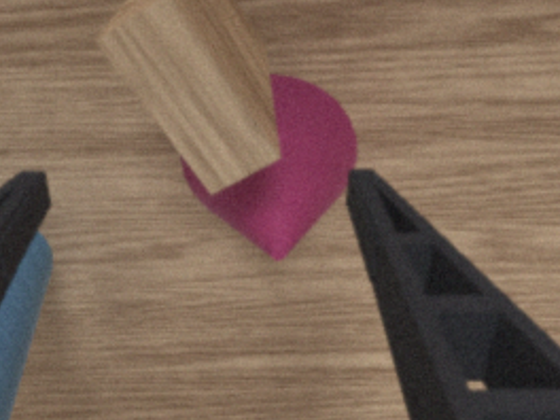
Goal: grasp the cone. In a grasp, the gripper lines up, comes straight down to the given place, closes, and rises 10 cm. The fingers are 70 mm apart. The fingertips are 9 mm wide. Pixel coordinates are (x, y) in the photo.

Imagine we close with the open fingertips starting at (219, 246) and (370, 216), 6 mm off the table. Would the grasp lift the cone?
No.
